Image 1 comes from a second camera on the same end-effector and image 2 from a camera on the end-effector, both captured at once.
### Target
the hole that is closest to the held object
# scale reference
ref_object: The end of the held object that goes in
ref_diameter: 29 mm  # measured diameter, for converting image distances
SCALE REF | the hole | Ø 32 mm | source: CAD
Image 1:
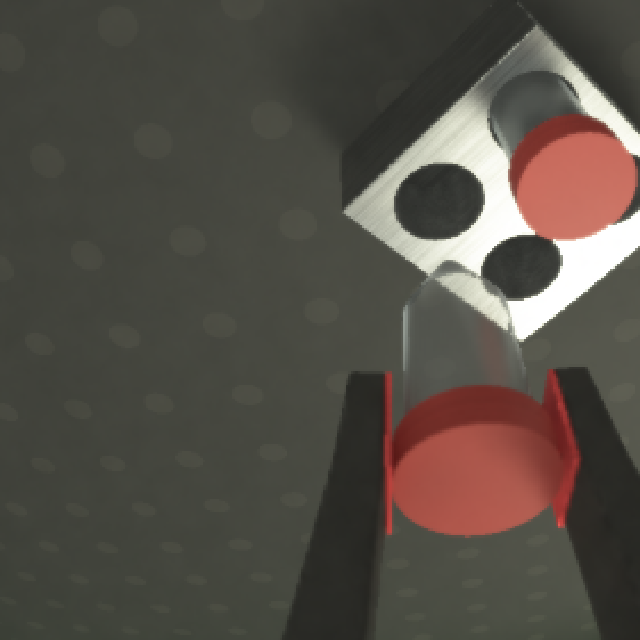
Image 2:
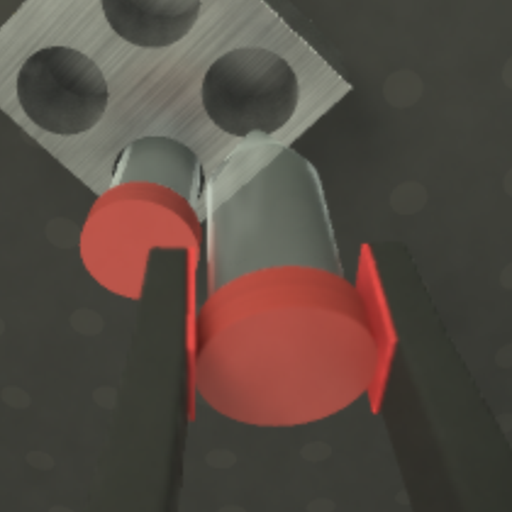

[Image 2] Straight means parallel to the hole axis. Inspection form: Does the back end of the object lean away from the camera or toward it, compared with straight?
The back end leans 7° away from the camera.
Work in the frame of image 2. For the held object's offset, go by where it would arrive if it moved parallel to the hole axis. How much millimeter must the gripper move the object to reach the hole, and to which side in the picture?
2.0 mm to the left
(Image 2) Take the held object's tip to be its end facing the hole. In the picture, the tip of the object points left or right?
left
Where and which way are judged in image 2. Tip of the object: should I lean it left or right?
Right.
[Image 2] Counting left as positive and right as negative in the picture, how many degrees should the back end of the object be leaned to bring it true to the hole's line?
4°
